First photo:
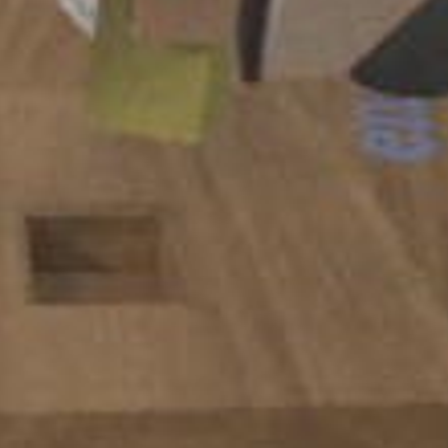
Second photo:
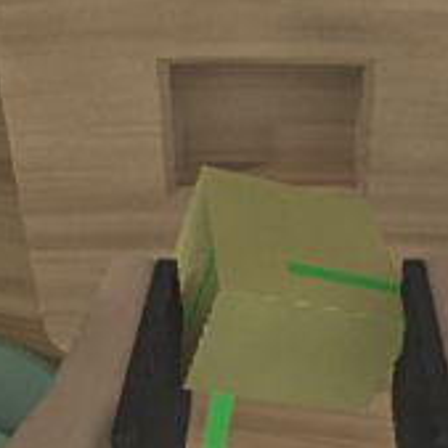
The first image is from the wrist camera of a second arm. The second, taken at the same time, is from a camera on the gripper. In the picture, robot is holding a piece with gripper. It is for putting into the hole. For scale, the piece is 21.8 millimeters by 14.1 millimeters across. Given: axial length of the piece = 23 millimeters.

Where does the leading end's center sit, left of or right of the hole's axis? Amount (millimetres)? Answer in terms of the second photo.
1.5 mm right
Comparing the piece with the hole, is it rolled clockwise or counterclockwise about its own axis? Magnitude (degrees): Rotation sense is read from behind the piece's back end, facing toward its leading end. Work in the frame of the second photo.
19.4° clockwise
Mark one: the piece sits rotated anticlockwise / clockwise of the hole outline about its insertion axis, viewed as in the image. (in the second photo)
clockwise
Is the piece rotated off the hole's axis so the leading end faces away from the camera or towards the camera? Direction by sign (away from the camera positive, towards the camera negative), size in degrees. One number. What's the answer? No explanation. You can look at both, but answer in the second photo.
-4.8
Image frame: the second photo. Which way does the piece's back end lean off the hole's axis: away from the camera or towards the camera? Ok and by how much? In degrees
4.8° away
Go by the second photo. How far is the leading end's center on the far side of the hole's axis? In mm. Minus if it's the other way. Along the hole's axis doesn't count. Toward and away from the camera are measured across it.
6.2
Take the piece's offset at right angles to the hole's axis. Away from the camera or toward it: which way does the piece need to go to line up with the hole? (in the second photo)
toward
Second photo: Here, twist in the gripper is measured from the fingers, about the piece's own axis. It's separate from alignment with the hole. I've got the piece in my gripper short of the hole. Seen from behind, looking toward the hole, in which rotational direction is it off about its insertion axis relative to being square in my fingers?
Clockwise
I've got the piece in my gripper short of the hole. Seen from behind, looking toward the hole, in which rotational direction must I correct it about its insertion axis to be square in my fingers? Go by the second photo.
Counter-clockwise
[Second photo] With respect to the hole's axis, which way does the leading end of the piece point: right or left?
Left
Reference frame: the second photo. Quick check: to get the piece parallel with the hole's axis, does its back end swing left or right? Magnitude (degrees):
10.0° left
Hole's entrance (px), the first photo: [103, 249]
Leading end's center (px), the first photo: [157, 121]
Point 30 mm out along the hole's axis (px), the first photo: [112, 25]
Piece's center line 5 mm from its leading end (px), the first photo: [162, 81]
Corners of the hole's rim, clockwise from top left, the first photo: [24, 206], [162, 205], [190, 297], [35, 300]
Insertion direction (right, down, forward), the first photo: [-0.04, 0.84, 0.55]
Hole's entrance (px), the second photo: [266, 130]
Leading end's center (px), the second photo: [269, 229]
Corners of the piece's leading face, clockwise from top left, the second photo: [202, 165], [368, 202], [327, 286], [171, 257]
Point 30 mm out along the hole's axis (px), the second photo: [255, 235]
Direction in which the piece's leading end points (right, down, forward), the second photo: [-0.16, -0.70, 0.69]
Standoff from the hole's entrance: 17.5 mm
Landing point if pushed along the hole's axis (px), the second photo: [273, 170]
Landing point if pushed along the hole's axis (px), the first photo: [149, 245]
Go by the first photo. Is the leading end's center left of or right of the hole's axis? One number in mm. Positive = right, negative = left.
6.1
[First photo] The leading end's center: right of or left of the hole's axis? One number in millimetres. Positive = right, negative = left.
6.1
